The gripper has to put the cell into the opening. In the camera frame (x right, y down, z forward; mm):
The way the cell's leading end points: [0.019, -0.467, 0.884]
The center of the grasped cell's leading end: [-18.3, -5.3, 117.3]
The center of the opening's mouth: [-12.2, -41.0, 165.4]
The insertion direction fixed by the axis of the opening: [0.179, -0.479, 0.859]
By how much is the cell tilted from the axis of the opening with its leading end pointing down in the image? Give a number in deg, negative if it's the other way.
+1.3
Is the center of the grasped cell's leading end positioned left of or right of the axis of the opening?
Right
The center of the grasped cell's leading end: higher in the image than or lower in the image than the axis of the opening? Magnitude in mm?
Lower, 7.8 mm
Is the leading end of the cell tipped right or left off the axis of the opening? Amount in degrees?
Left, 9.2 degrees
